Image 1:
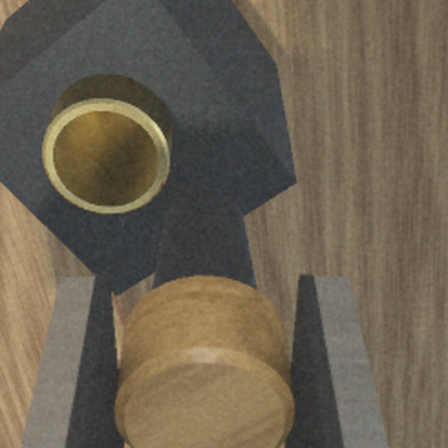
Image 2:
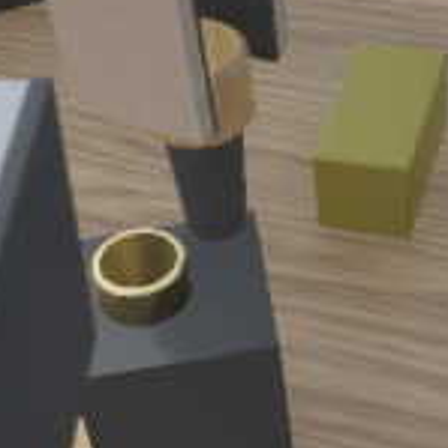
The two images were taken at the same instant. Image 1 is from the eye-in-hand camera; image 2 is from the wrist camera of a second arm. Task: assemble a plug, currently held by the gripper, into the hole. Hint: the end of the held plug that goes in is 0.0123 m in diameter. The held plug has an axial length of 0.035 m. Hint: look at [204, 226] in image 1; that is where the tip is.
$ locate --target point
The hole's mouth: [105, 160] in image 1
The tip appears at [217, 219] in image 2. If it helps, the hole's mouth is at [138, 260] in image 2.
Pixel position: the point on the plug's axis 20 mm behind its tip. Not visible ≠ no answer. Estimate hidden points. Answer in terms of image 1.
[204, 323]

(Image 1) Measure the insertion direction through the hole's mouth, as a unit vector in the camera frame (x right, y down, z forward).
[0.00, -0.65, 0.76]

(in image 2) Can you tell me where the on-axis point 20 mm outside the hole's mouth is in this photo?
[117, 169]

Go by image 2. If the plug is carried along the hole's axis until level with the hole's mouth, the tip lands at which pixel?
[218, 227]

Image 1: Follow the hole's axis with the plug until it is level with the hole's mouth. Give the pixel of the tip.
[204, 218]

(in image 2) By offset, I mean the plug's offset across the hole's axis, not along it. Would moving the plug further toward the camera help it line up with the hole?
Yes

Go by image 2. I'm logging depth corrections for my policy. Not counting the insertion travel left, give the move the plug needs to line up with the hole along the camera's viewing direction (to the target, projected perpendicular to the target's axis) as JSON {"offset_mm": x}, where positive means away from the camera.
{"offset_mm": -4.1}
